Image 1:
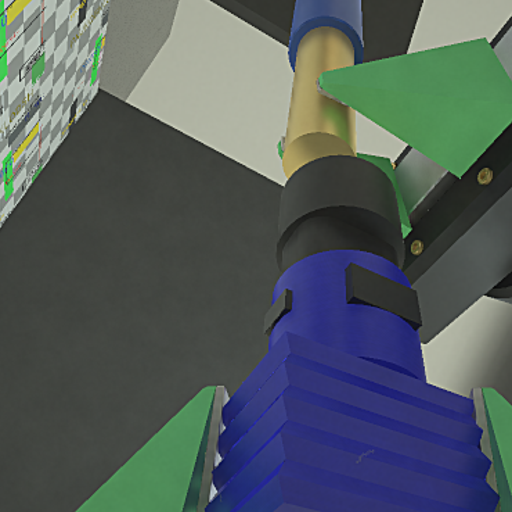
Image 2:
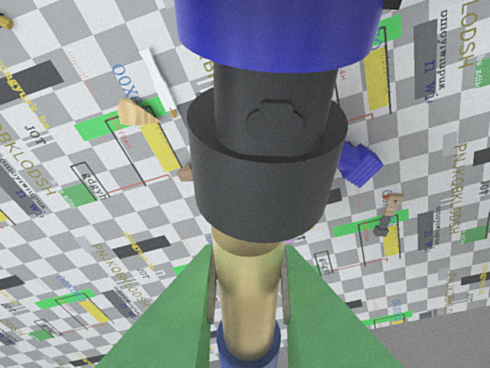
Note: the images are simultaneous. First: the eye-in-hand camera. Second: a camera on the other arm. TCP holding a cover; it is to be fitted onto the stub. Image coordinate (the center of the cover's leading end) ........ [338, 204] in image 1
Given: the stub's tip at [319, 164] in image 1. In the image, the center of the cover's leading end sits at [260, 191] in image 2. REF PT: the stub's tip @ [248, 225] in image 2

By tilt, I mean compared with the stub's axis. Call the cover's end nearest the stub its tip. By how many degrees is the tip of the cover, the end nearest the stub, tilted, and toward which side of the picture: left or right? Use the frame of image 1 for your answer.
2° to the left
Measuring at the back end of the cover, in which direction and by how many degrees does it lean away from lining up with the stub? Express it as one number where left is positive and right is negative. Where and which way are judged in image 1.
-2°
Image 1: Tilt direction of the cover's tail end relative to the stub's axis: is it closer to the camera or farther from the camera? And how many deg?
closer, 1°
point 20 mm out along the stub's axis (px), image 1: [316, 210]
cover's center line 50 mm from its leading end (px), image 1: [344, 359]
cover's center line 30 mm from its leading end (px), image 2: [271, 62]
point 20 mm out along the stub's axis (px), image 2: [248, 170]
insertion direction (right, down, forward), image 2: [0.00, 0.75, 0.66]
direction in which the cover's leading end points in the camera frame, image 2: [-0.04, 0.74, 0.68]
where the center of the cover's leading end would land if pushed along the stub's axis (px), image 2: [258, 239]
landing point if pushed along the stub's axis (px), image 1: [339, 165]
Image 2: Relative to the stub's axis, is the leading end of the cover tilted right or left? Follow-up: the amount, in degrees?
left, 2°
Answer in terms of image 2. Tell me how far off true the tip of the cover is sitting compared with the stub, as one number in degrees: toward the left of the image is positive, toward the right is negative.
2°
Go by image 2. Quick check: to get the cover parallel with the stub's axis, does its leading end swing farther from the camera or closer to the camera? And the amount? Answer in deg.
closer, 1°
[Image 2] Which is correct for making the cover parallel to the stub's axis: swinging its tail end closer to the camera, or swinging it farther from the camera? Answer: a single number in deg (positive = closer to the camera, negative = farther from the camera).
-1
